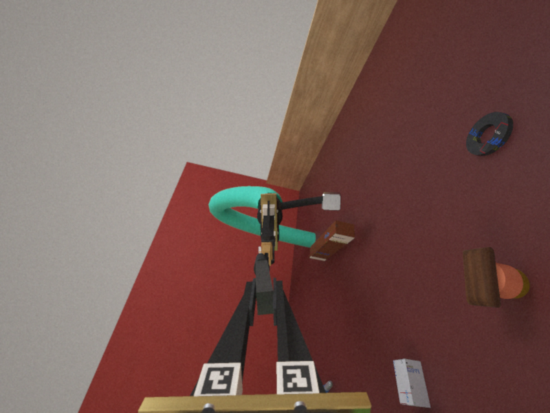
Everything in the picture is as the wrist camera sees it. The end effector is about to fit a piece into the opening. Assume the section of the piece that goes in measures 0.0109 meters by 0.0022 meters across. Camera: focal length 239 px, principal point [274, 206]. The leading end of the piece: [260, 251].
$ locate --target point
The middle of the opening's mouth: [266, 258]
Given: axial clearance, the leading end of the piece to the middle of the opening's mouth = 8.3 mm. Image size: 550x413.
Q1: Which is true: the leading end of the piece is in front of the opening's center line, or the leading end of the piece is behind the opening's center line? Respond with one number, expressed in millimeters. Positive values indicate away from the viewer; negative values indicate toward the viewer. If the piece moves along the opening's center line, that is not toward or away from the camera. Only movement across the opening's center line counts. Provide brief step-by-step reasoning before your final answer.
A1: Tip at [260, 251], opening at [266, 258]
Gap along the axis ≈ 8.3 mm
Pushed straight in, it lands at [260, 247]
Its miss has a component of 10.0 px toward the viewer
Scale that way ≈ 0.91 px/mm
Offset = 10.0 / 0.91 = 11.0 mm
=> -11.0
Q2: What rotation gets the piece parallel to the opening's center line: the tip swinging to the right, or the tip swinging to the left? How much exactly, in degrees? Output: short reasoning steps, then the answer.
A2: Tip at [260, 251]
50 mm back along its center line: [263, 284]
If it were straight, that would be at [256, 280]
The difference has a component of 7.3 px to the right
At about 1.29 px/mm, that's 7.3 / 1.29 = 5.7 mm
Its back end leans asin(5.7 / 50) = 7° that way, so its tip points to the left
=> 7° right
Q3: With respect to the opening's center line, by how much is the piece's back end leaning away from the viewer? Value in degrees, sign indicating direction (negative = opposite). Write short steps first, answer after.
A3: If it were straight, the piece would be seen about 26° from end-on
It's seen about 31° from end-on
Its back end leans 31 - 26 = 5° away from the viewer, so its tip points toward the viewer
=> 5
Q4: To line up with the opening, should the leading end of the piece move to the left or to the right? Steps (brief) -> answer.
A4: Tip at [260, 251], opening at [266, 258]
Gap along the axis ≈ 8.3 mm
Pushed straight in, it lands at [260, 247]
Its miss has a component of 7.0 px to the left
Scale that way ≈ 0.99 px/mm
Offset = 7.0 / 0.99 = 7.1 mm
=> right
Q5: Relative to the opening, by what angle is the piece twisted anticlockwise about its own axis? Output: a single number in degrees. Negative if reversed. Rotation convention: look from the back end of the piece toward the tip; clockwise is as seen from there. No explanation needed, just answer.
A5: 1
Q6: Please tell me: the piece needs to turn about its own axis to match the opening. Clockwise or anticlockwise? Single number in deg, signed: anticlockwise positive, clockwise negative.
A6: -1
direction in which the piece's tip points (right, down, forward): [-0.11, -0.34, 0.93]
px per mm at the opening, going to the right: 1.0
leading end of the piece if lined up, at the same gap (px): [266, 262]
